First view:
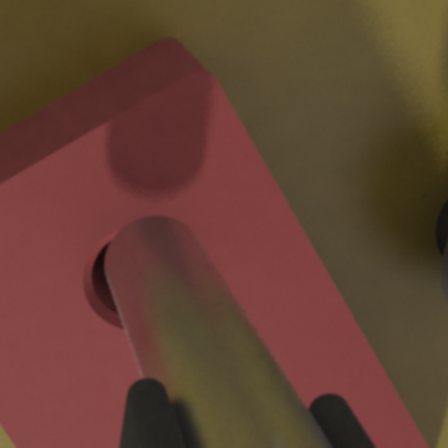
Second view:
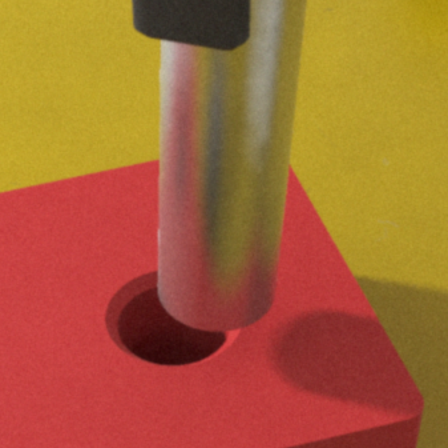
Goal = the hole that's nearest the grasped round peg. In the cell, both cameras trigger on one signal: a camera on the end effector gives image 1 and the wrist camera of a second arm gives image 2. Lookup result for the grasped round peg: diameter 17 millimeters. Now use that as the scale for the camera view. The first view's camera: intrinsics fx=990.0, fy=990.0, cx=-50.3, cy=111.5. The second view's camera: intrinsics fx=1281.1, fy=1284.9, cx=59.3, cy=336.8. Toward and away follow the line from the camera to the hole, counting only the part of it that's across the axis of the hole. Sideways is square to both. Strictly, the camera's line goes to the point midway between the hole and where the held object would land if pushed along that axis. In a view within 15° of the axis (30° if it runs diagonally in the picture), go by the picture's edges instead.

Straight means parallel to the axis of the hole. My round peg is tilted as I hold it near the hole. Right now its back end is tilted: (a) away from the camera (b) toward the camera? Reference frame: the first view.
b
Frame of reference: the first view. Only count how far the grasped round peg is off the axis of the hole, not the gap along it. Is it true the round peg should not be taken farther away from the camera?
No
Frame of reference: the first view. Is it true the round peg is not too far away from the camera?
Yes
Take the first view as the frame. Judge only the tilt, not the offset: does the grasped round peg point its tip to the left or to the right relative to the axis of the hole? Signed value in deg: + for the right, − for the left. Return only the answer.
-1
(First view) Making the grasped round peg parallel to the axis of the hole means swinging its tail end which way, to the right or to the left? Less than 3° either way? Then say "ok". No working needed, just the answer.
ok
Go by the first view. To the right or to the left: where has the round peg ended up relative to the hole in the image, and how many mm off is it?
To the right, 3.2 mm
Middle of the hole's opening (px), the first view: (140, 279)
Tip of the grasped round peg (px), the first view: (154, 263)
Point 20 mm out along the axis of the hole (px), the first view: (161, 333)
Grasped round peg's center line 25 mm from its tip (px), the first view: (186, 329)
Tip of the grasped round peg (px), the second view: (216, 288)
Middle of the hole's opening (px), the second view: (173, 316)
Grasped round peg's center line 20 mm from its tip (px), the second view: (222, 182)
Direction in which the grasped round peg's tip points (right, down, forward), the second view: [0.05, 0.68, 0.73]
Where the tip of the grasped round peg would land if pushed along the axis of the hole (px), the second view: (216, 327)
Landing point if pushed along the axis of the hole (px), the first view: (146, 243)
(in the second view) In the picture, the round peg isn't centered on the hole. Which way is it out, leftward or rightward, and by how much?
Rightward, 6.3 mm
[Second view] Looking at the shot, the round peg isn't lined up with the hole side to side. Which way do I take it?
Left
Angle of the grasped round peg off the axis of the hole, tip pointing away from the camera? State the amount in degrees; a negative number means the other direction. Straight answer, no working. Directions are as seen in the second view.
+1
